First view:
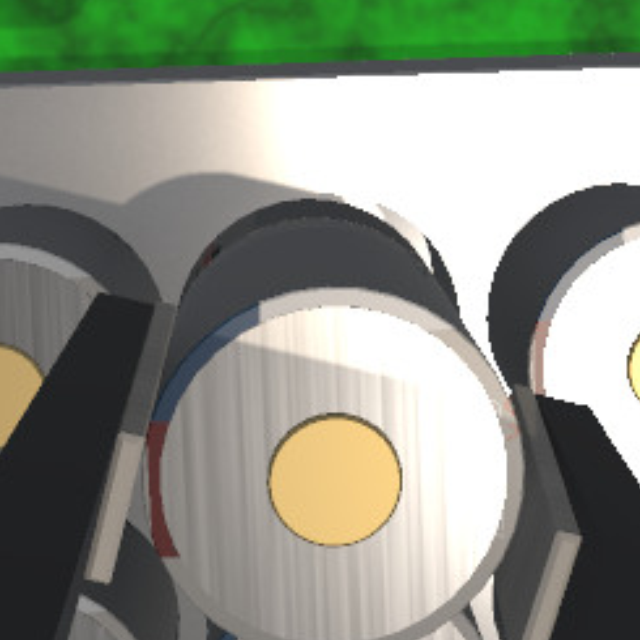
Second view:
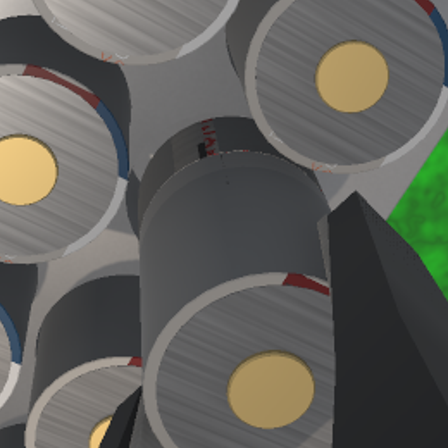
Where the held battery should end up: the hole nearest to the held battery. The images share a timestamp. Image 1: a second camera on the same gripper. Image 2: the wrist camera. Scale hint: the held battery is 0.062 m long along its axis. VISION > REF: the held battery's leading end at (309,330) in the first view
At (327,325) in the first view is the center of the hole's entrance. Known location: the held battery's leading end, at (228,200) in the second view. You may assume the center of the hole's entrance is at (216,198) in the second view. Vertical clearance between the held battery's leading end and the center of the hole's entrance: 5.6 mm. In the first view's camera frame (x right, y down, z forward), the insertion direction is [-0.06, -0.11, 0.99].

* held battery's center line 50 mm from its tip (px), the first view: (328,442)
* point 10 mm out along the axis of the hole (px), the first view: (331,342)
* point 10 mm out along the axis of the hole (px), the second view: (220,220)
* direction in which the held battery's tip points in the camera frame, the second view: [-0.13, -0.37, 0.92]
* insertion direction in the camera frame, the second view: [-0.13, -0.37, 0.92]
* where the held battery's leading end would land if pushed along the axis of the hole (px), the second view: (225,188)
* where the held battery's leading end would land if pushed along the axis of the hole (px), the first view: (308,321)
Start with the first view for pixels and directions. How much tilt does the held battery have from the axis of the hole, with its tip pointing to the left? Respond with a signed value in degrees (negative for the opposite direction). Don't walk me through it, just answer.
0
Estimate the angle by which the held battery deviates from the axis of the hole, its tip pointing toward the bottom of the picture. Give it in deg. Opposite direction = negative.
0
